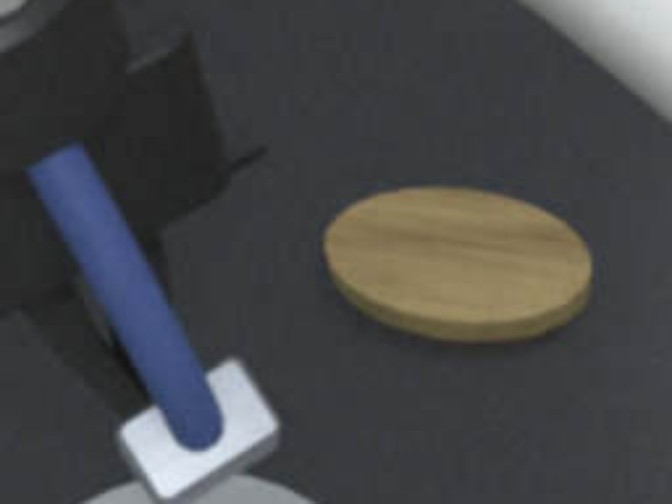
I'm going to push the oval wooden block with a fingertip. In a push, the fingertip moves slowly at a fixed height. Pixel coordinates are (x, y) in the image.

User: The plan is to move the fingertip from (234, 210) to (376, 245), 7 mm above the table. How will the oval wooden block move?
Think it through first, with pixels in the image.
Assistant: In the image, it goes mostly right.
The center of mass is at (458, 262).
The push's line passes through the center of mass.
Pushing right, through the center of mass, slides it with almost no turn.
Answer: It slides along with almost no turn.
